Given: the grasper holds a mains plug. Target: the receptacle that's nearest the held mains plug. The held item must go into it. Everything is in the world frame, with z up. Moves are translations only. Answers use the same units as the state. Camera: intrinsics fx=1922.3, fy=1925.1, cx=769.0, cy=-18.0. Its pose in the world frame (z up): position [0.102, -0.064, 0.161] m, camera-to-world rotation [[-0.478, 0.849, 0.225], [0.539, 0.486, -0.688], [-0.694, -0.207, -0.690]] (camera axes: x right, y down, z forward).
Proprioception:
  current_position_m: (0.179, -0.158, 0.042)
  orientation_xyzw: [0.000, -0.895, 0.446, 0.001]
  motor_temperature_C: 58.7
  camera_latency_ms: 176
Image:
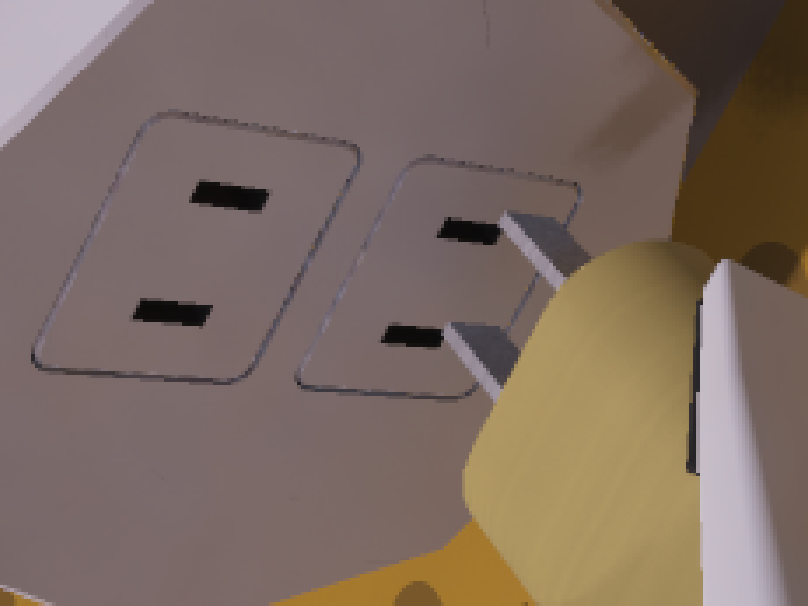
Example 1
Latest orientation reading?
[0.000, -0.895, 0.446, 0.001]

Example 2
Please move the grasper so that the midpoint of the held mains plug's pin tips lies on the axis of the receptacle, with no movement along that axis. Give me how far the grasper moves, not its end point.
(0.005, 0.000, 0.001)

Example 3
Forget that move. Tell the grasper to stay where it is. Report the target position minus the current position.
(0.000, 0.000, 0.000)
